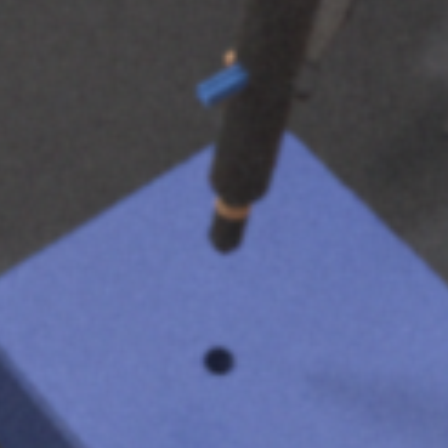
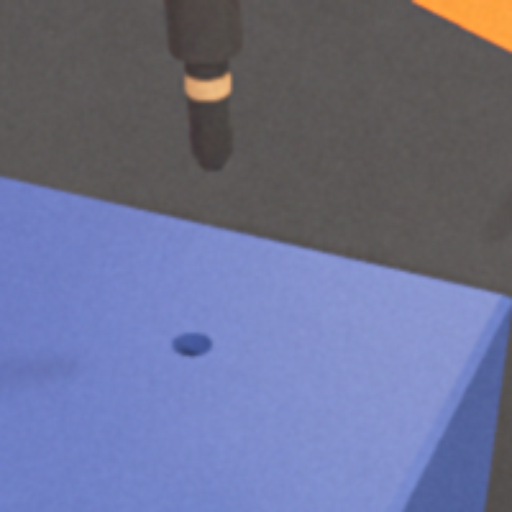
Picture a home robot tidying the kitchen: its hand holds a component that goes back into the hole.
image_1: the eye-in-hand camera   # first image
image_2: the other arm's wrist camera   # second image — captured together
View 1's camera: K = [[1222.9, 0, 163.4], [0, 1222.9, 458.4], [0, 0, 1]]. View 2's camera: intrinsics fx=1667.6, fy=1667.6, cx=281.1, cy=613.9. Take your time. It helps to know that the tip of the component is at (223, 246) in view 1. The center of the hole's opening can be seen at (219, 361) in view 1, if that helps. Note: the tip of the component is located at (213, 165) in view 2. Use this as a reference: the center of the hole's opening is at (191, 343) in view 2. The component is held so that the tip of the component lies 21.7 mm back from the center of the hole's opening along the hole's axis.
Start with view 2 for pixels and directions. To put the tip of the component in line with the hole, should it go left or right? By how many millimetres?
left, 2.5 mm

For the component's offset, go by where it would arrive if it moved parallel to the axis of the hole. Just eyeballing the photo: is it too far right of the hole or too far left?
It's too far right.

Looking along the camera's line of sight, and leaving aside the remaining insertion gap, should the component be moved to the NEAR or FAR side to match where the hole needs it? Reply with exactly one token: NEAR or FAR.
FAR

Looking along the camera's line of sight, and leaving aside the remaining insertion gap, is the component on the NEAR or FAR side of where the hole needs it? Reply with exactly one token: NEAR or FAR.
NEAR
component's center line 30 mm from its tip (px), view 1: (269, 56)
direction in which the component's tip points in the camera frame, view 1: [-0.10, 0.43, 0.90]
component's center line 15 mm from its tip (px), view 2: (203, 13)
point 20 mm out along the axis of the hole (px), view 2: (186, 171)
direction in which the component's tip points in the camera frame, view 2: [0.02, 0.68, 0.73]
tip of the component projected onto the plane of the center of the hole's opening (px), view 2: (215, 354)
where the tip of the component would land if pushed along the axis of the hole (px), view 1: (208, 342)
